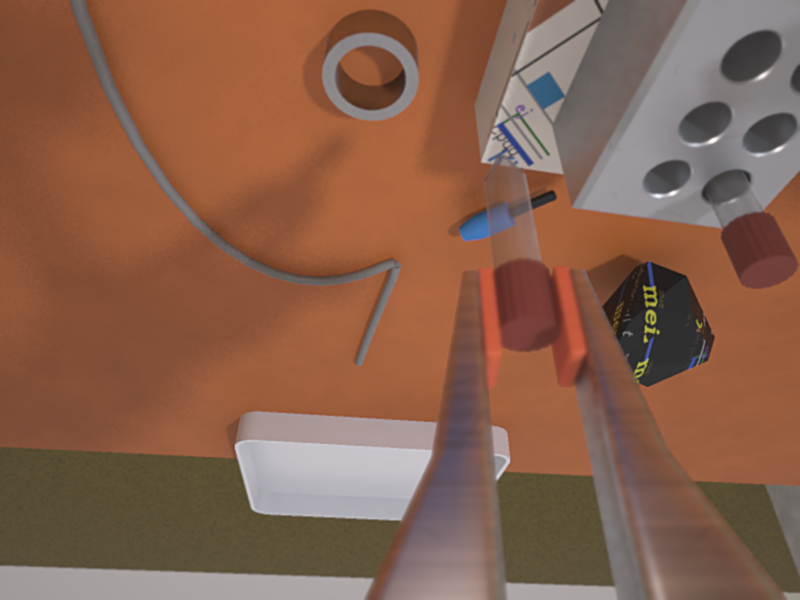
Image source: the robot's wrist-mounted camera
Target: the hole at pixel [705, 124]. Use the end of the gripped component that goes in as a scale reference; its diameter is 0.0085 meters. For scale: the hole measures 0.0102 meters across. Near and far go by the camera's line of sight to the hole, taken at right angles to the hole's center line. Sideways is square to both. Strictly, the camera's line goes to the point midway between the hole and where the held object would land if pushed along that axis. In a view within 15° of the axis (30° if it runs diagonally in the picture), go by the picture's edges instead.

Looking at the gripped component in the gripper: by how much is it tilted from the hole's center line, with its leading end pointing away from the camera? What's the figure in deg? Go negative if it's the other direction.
-0.1

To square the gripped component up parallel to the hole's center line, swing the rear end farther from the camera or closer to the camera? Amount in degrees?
Closer, 0.1°

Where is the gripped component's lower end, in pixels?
(501, 158)

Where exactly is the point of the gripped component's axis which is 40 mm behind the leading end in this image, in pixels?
(524, 309)

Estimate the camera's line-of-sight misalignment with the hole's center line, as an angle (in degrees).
43.3°

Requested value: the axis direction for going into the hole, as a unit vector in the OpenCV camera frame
[0.01, -0.80, 0.61]

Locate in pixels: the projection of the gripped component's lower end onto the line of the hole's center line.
(709, 132)

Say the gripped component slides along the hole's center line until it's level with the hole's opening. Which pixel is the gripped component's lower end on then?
(500, 150)

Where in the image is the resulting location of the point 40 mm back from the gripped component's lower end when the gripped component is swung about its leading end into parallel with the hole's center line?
(523, 309)
